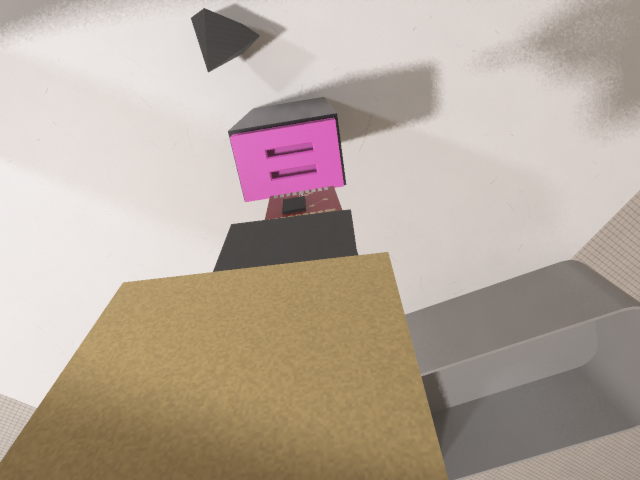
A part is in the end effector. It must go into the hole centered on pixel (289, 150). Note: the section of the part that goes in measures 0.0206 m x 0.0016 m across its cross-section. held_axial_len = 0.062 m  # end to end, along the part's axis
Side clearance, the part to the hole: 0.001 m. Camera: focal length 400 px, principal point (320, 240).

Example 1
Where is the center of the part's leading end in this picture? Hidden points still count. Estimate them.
(302, 193)
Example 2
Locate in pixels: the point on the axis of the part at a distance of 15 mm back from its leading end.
(302, 206)
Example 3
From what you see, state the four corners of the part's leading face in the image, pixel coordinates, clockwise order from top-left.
(269, 196), (333, 185), (334, 190), (270, 200)
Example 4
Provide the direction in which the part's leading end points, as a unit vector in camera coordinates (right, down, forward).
[-0.06, -0.37, 0.93]
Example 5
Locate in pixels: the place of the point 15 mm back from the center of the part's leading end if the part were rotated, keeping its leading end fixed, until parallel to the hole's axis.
(302, 208)
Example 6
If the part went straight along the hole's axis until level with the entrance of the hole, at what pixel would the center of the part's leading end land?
(301, 150)
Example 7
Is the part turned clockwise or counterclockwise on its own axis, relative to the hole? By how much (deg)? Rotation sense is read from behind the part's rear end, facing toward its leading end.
0.0°
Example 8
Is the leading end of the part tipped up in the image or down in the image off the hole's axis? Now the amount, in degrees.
1.7° down
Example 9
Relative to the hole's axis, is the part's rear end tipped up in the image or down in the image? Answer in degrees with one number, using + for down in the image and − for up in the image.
-1.7
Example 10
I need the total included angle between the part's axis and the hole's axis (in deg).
1.8
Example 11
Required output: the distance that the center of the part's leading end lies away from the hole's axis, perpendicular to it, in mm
5.5
